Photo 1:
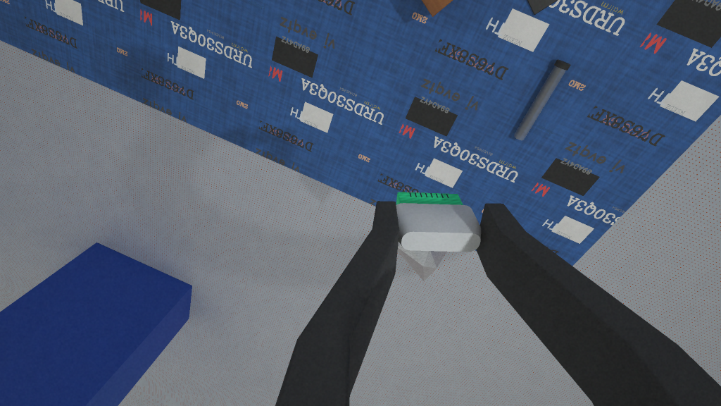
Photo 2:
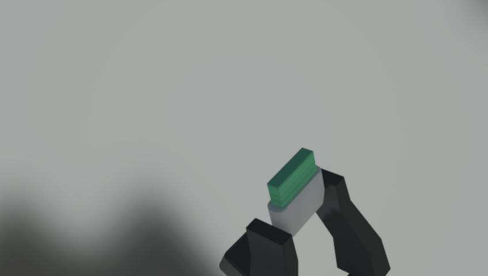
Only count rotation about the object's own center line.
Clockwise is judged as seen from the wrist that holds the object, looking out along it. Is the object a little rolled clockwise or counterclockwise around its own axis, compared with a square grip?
Clockwise
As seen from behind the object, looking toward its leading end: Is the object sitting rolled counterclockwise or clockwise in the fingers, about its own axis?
Clockwise
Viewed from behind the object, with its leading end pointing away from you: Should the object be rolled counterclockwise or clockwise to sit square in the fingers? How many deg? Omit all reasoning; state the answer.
1.7° counterclockwise
